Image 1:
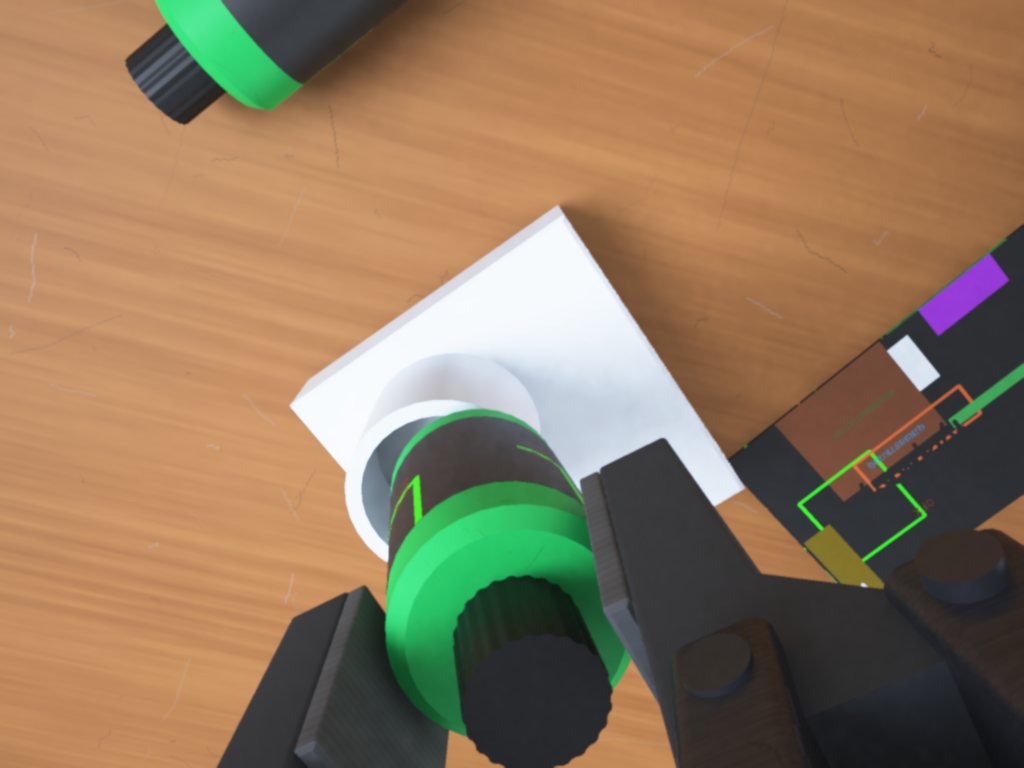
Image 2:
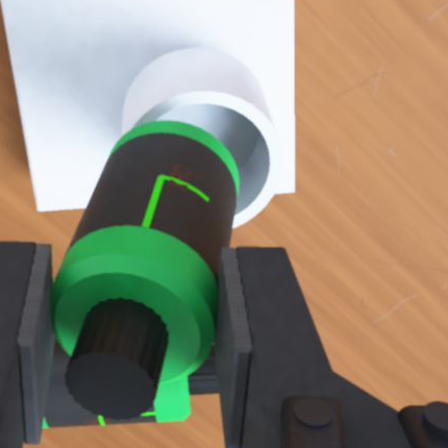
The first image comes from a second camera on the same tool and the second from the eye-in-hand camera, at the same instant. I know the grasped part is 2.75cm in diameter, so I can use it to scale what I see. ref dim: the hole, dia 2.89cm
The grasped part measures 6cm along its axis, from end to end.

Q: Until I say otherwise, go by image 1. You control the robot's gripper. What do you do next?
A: Tilt the grasped part's back end 6.4° left and 9.1° to the far side, pivoting on its leading end. Move the grasped part 4.8 mm left and 3.7 mm to the far side. Then slide it straight in.
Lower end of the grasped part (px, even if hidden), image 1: x=475, y=487
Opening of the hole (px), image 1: x=446, y=494
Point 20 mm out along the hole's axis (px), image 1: x=436, y=558
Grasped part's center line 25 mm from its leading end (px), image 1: x=493, y=548
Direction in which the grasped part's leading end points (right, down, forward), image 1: [-0.14, -0.19, 0.97]
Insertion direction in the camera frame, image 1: [-0.01, -0.33, 0.94]
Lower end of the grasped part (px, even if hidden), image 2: x=172, y=174
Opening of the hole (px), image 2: x=201, y=166
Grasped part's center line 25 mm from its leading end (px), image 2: x=151, y=245
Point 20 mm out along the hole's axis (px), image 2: x=207, y=215
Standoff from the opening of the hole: 3.6 mm
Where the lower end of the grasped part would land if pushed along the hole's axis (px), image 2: x=172, y=166
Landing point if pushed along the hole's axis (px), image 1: x=476, y=478
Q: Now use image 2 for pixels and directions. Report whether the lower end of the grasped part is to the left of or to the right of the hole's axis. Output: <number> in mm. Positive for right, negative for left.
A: -6.0
